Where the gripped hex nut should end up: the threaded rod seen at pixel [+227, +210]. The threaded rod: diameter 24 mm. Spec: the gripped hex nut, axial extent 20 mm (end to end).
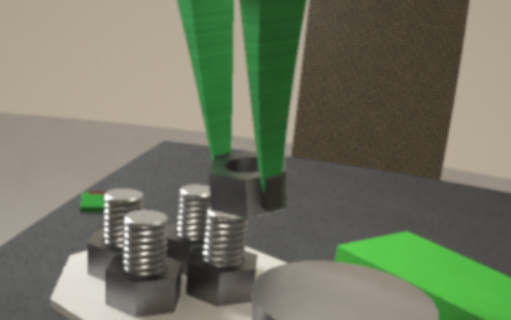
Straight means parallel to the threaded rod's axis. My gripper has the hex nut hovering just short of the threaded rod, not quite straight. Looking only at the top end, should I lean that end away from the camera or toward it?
Away from the camera.
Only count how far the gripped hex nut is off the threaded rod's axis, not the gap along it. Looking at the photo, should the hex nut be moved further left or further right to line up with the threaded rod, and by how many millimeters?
Further left, 11 mm
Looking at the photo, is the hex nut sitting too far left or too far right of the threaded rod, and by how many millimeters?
Too far right, 11 mm
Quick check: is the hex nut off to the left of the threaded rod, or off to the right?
It's off to the right.
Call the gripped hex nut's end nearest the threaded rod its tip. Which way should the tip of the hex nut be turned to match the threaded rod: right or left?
Left
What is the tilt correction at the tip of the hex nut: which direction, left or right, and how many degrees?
Left, 8°
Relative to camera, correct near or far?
Far
